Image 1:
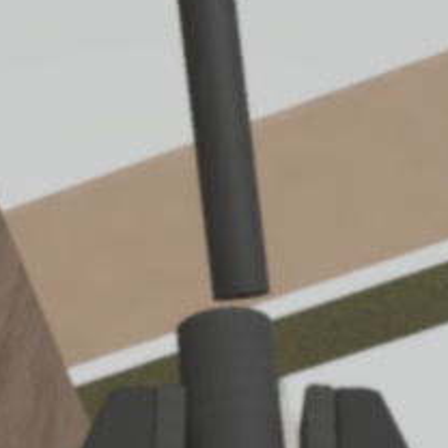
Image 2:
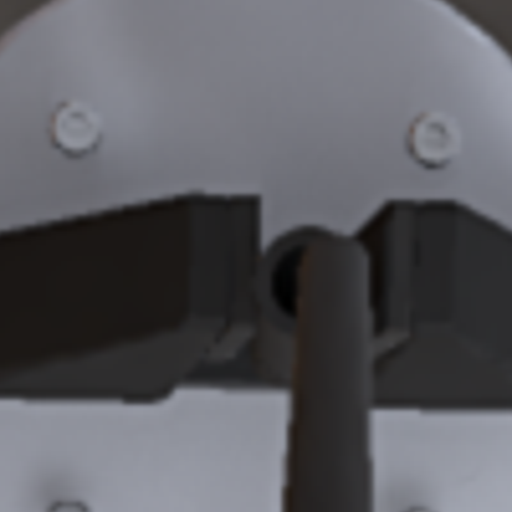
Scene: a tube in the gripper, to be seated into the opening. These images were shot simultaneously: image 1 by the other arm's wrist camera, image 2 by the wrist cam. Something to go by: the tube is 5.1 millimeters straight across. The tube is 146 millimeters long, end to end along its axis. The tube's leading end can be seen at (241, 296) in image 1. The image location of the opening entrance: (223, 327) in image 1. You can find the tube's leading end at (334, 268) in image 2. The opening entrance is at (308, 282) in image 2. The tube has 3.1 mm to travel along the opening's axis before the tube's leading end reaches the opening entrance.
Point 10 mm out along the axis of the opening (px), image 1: (213, 224)
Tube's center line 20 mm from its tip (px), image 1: (214, 64)
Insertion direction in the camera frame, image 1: [0.07, 0.95, -0.29]
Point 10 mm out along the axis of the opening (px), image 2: (313, 264)
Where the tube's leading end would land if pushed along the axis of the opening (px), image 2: (333, 273)
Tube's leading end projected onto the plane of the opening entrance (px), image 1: (245, 329)

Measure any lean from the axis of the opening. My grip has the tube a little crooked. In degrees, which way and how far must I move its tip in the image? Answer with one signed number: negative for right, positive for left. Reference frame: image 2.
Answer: 2°

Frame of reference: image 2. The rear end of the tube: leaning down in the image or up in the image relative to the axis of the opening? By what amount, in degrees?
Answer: Down, 20 deg

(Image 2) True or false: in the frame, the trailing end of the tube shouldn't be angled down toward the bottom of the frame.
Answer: True
